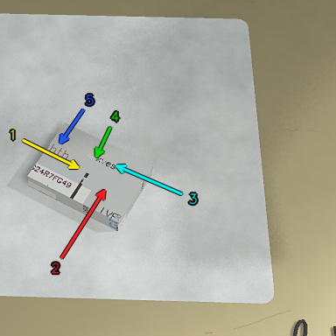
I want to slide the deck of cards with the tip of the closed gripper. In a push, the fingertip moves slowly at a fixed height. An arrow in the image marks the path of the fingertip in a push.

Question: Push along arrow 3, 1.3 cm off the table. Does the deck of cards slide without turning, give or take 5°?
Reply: No
